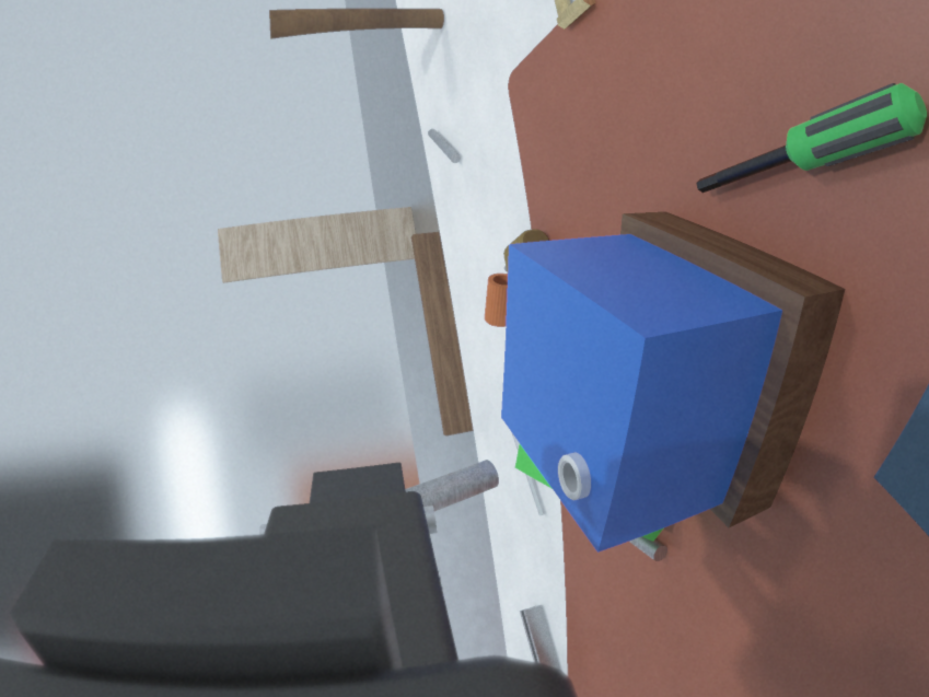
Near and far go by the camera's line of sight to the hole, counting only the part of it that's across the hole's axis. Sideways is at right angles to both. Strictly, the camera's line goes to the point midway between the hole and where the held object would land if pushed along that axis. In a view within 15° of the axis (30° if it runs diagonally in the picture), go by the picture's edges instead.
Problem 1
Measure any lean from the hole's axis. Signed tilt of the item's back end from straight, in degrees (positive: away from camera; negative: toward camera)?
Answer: -7°
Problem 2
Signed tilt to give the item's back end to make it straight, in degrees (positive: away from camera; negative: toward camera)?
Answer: +7°
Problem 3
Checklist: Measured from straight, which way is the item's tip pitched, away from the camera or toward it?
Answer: The tip is pitched 7° away from the camera.
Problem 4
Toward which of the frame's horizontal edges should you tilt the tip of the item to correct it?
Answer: Toward the bottom edge
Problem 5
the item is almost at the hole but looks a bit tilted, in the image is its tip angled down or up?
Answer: its tip is angled up.
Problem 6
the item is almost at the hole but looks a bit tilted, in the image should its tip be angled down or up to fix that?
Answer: its tip should be angled down.
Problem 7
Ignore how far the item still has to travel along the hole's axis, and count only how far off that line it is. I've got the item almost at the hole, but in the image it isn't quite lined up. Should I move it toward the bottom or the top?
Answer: bottom
